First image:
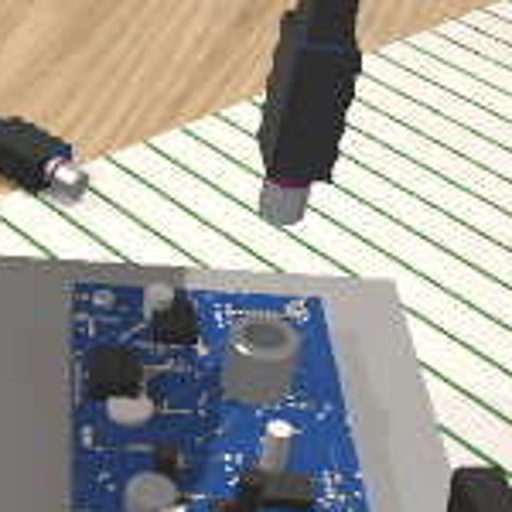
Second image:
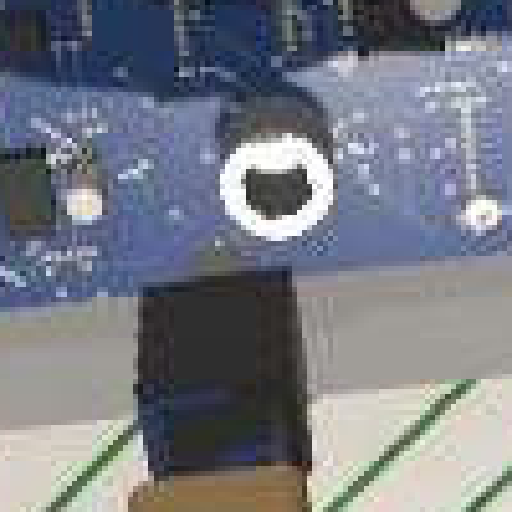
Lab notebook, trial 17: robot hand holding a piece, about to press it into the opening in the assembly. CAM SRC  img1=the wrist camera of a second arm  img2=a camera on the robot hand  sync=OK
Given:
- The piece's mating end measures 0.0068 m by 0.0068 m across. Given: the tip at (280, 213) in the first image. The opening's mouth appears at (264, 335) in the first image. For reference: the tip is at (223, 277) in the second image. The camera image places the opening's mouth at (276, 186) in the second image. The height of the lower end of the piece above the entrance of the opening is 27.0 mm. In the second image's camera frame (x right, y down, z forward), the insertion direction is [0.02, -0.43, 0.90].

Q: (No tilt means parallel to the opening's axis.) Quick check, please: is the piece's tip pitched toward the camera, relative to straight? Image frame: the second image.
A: Yes
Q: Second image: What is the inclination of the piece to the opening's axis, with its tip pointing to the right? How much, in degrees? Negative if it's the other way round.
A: -2
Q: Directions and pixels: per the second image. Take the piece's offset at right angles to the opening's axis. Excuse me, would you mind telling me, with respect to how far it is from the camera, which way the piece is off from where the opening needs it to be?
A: Too near the camera
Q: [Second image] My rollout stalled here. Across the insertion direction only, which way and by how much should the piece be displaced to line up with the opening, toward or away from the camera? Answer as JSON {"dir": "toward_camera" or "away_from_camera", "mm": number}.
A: {"dir": "away_from_camera", "mm": 1.7}
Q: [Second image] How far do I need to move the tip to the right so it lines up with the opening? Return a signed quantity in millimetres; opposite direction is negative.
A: +4.8
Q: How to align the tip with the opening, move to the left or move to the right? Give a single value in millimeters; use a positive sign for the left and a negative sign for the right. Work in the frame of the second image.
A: -4.8
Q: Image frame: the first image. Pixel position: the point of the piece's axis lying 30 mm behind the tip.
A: (322, 31)
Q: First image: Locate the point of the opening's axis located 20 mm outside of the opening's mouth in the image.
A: (285, 236)
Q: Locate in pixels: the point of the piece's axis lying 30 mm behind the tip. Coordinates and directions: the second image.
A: (224, 439)
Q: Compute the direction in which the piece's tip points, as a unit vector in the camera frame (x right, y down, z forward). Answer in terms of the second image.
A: [-0.01, -0.46, 0.89]
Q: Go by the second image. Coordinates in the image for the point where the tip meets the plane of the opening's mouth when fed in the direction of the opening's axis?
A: (230, 169)
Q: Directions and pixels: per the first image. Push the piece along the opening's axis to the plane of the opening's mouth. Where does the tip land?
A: (252, 350)
